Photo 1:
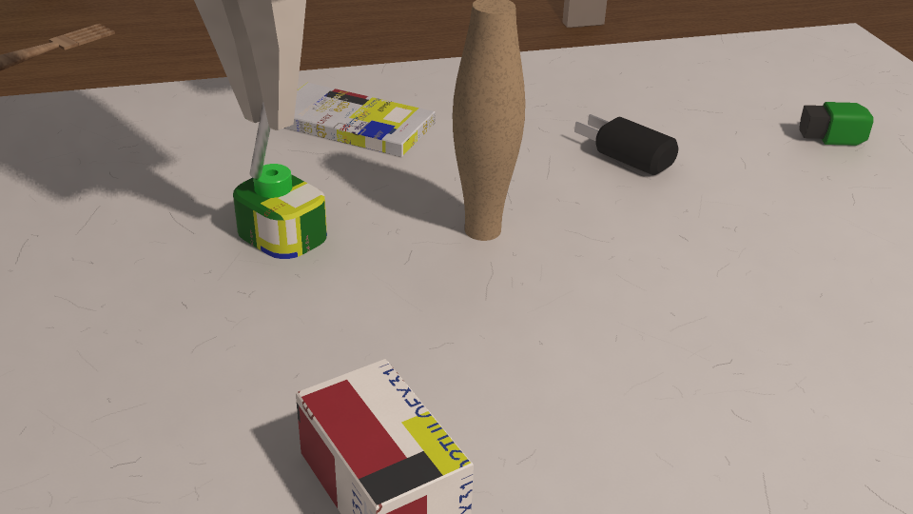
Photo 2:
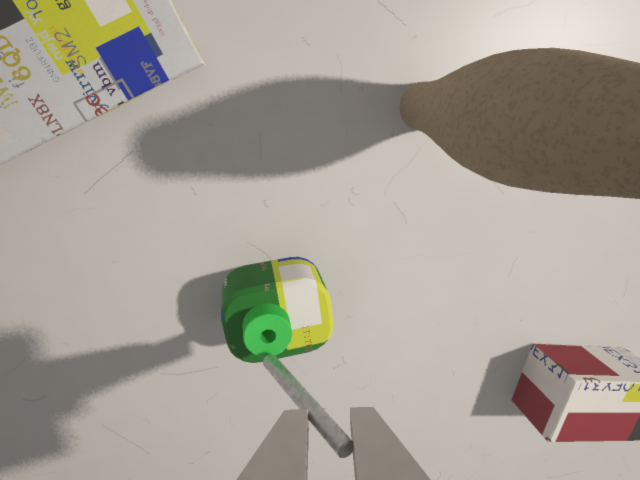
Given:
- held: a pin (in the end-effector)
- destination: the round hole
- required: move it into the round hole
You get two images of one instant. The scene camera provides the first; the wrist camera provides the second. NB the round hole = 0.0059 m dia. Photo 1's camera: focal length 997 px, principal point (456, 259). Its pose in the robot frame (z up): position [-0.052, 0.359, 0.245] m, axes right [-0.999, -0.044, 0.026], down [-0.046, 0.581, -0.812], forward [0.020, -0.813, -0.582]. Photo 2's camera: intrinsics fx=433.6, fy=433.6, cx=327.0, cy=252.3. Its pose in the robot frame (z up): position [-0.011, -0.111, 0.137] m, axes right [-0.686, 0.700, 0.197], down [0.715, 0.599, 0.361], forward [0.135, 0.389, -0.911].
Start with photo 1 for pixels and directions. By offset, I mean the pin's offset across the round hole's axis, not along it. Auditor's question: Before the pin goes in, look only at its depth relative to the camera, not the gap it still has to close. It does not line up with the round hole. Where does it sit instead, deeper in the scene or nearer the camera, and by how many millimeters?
Nearer the camera, 4.2 mm
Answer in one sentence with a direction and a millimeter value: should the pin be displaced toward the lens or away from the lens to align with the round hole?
It should be displaced 4.2 mm away from the lens.
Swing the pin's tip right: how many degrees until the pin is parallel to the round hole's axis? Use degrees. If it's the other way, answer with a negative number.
12
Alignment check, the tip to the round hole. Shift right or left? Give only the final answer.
right
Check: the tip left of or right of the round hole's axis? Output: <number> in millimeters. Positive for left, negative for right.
7.8
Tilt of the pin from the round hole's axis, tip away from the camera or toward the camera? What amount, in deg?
away, 17 degrees
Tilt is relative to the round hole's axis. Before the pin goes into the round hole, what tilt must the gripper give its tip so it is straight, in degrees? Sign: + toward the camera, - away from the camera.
+17°
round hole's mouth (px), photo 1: (271, 172)
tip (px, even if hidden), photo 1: (255, 174)
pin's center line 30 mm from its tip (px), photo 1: (264, 129)
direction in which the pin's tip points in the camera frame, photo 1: [-0.28, 0.61, 0.74]
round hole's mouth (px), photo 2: (268, 336)
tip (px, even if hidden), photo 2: (269, 360)
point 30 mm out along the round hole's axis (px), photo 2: (275, 389)
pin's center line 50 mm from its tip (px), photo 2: (345, 448)
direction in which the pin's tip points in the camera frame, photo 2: [-0.53, -0.29, 0.80]
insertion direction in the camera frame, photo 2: [-0.20, -0.36, 0.91]
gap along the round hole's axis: 2.1 mm
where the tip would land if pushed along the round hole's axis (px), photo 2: (268, 356)
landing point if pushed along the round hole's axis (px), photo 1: (255, 178)
